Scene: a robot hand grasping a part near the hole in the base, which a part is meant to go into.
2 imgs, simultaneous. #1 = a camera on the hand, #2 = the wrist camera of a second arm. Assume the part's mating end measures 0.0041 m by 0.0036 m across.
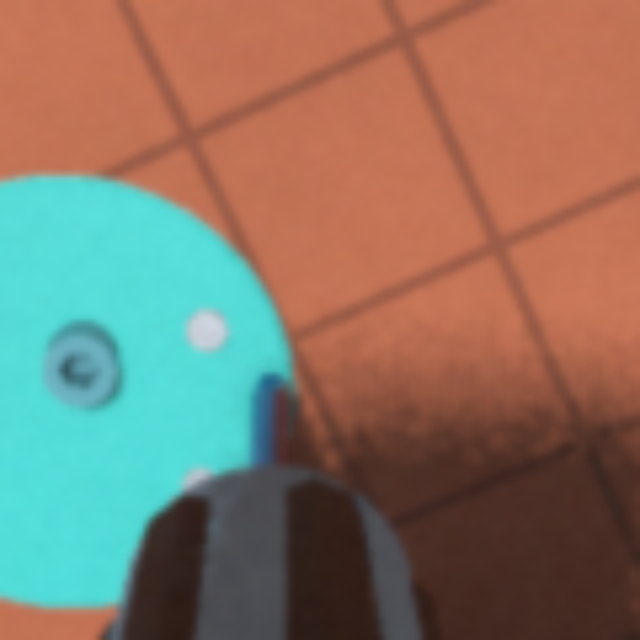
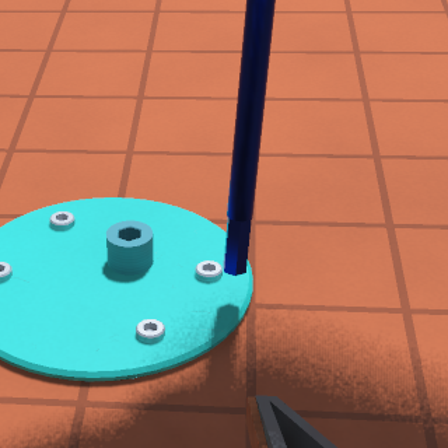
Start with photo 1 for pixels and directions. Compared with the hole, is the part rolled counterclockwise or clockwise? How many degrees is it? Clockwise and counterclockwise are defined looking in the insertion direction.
2° counterclockwise

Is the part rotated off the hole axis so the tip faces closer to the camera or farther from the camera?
farther

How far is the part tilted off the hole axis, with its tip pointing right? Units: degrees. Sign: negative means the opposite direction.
1

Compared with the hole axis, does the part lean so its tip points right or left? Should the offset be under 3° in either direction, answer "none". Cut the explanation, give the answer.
none

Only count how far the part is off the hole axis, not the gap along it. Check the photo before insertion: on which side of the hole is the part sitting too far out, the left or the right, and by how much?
The right, 21.0 mm

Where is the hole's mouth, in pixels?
[79, 371]

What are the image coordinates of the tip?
[271, 388]

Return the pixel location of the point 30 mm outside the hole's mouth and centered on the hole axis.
[53, 471]

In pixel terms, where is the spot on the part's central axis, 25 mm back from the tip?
[270, 437]

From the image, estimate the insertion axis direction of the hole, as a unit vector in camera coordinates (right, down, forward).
[0.00, -0.34, 0.94]

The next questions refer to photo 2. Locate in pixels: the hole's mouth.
[129, 233]

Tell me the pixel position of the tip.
[234, 270]

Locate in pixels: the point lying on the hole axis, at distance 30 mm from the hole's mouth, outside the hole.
[123, 74]

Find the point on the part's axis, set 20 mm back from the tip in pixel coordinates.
[245, 157]

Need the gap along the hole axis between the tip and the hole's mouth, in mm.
0.4

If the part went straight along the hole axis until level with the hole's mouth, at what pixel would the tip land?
[234, 272]

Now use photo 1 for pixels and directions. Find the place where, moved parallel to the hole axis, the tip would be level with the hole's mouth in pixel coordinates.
[271, 387]

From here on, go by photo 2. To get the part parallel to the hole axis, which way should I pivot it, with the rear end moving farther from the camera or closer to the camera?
closer

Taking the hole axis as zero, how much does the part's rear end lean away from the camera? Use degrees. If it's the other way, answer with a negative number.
7
